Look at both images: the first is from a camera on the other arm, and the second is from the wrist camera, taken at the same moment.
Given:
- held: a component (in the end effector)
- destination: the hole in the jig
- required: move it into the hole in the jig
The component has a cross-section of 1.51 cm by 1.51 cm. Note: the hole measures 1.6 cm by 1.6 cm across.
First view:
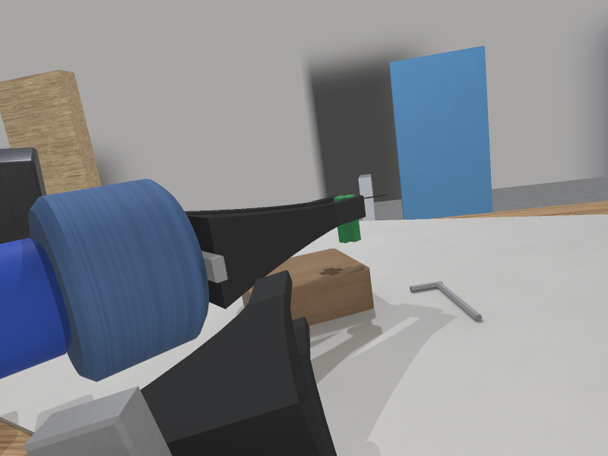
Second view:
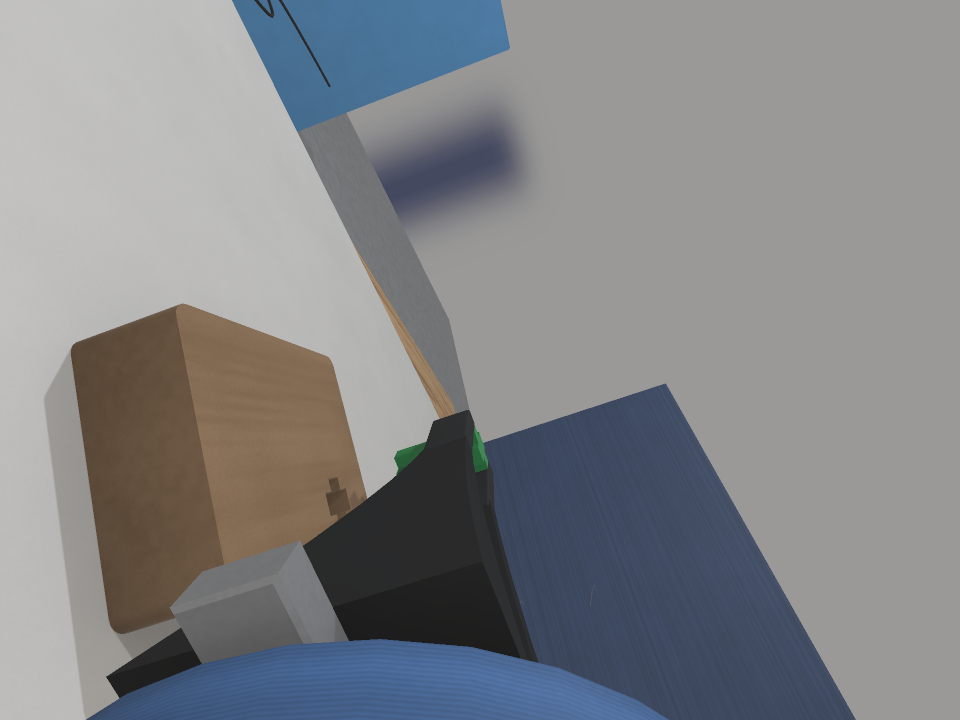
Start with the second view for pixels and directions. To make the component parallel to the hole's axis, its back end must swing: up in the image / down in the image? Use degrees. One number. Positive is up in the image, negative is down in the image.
0

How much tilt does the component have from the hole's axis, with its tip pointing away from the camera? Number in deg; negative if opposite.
0

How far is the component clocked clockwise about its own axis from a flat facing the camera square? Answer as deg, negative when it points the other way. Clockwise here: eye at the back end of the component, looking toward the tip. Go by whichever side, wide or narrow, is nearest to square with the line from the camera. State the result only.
-22

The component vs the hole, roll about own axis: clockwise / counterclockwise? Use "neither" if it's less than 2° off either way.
counterclockwise

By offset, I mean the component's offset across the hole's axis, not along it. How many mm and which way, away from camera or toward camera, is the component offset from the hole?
17.7 mm away from the camera.

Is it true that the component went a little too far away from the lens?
Yes
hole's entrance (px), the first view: (331, 271)
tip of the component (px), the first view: (350, 239)
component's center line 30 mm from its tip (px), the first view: (344, 198)
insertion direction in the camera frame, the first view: [0.14, 0.97, 0.21]
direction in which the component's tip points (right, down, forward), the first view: [0.14, 0.97, 0.21]
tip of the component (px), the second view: (403, 472)
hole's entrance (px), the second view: (339, 501)
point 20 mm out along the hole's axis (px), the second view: (394, 483)
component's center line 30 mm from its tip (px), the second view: (478, 447)
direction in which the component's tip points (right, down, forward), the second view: [-0.94, 0.32, 0.07]
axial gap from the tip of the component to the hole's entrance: 18.3 mm
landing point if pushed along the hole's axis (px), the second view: (357, 487)
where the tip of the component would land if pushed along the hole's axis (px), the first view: (353, 264)

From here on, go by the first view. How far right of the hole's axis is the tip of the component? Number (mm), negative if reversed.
15.5

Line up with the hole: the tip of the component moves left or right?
left
